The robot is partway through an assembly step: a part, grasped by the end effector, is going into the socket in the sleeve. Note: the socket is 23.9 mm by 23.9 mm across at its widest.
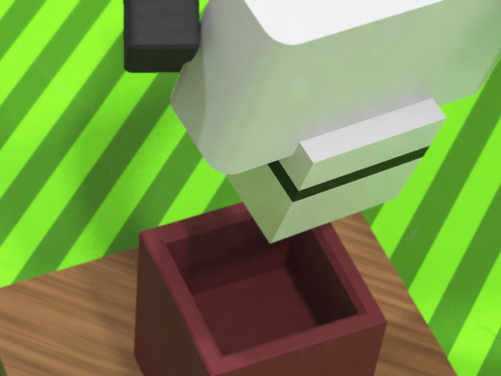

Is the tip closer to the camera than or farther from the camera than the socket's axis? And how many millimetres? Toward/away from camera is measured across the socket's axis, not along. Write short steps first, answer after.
Tip at (292, 164), socket at (261, 274)
Gap along the axis ≈ 22.2 mm
Pushed straight in, it lands at (278, 252)
Its miss has a component of 23.9 px farther from the camera
Scale that way ≈ 4.87 px/mm
Offset = 23.9 / 4.87 = 4.9 mm
Answer: 4.9 mm farther

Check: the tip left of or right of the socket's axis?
right

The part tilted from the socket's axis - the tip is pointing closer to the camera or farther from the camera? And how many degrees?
1° farther

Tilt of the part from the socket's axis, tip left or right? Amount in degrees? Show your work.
Tip at (292, 164)
30 mm back along its center line: (358, 36)
If it were straight, that would be at (314, 23)
The difference has a component of 45.9 px right
At about 7.24 px/mm, that's 45.9 / 7.24 = 6.3 mm
Its top leans asin(6.3 / 30) = 12° that way, so its tip points left
Answer: 12° left

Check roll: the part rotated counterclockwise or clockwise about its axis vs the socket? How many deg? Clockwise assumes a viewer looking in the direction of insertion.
9° counterclockwise

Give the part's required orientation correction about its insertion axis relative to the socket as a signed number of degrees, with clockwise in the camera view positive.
9°

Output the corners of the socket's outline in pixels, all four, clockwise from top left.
(165, 239), (298, 200), (359, 310), (222, 352)

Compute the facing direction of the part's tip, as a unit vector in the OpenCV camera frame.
[-0.21, 0.50, 0.84]
